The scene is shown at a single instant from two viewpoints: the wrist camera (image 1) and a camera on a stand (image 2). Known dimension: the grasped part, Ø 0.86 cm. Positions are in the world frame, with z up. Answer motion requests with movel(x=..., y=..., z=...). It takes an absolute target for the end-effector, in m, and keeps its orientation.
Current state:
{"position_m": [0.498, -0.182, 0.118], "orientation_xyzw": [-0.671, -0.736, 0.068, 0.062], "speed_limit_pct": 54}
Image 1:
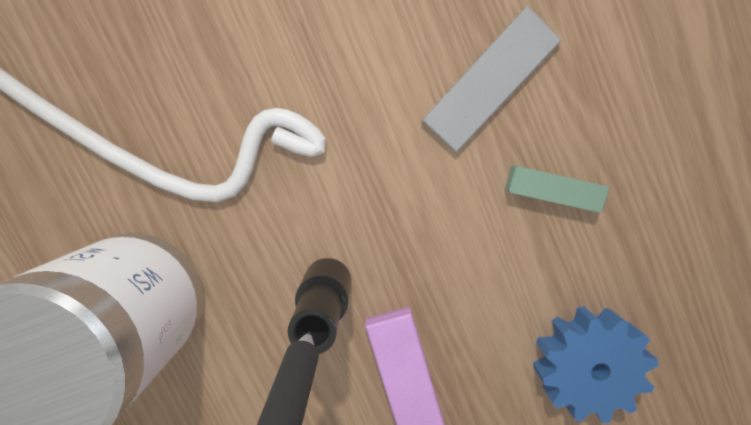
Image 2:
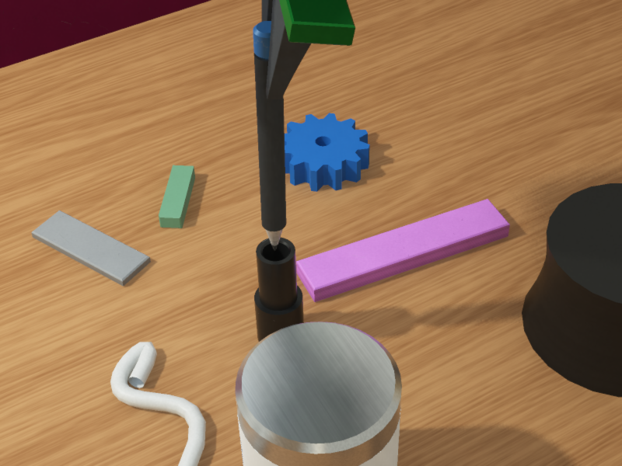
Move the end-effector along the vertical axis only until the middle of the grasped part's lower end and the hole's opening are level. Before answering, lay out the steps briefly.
Now at [0.498, -0.182, 0.118]
Move by [0.000, 0.000, -0.001]
x: 0.498 + 0.000 = 0.498
y: -0.182 + 0.000 = -0.182
z: 0.118 - 0.001 = 0.117
=> movel(x=0.498, y=-0.182, z=0.117)
